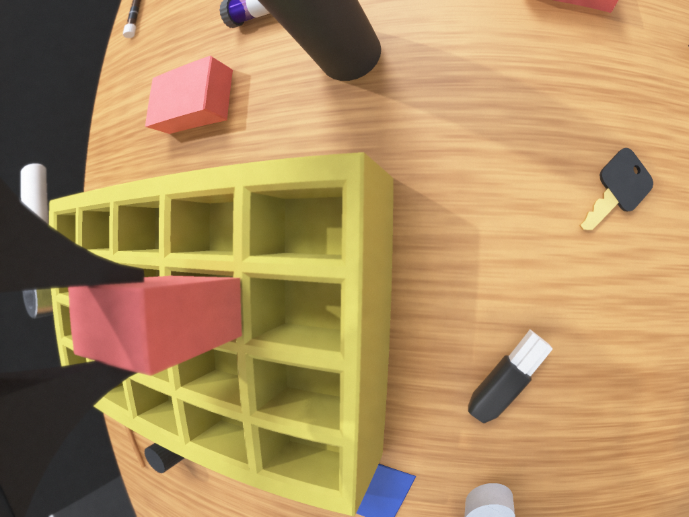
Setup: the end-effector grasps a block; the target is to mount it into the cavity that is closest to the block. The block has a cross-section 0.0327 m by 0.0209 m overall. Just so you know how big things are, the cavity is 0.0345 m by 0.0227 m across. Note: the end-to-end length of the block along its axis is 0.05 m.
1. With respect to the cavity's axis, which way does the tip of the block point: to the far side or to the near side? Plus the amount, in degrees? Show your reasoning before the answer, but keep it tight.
If it were straight, the block would be seen about 44° from end-on
It's seen about 35° from end-on
Its rear end leans 44 - 35 = 9° to the near side, so its tip points to the far side
Answer: Far side, 9°
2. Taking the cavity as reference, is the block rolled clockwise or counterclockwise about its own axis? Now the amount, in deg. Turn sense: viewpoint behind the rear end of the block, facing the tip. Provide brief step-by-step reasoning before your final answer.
Across its tip, its midline runs from (203, 278) to (205, 329)
Matched to the cavity, that would run from (204, 278) to (204, 329)
So it's rolled about 2° counterclockwise
Answer: Counterclockwise, 2°
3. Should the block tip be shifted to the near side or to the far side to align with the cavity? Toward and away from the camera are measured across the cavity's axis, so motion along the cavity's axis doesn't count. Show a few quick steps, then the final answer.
Tip at (204, 304), cavity at (197, 302)
Gap along the axis ≈ 2.9 mm
Pushed straight in, it lands at (209, 303)
Its miss has a component of 11.7 px to the near side
Scale that way ≈ 1.8 px/mm
Offset = 11.7 / 1.8 = 6.5 mm
Answer: Far side
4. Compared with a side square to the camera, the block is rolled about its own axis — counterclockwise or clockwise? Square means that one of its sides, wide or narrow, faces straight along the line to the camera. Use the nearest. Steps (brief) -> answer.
Across its tip, its midline runs from (203, 278) to (205, 329)
Square to the camera, that would run from (199, 279) to (210, 329)
So it's rolled about 13° clockwise
Answer: Clockwise
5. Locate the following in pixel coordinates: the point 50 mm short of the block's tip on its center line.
(102, 325)
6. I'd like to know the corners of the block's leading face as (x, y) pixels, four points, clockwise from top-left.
(172, 277), (239, 279), (240, 333), (174, 325)
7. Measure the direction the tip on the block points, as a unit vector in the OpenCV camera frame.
[0.19, 0.00, 0.98]
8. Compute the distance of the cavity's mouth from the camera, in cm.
13.9 cm
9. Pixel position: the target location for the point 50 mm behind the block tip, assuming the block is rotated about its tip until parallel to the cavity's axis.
(89, 332)
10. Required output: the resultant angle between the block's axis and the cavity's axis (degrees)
9°
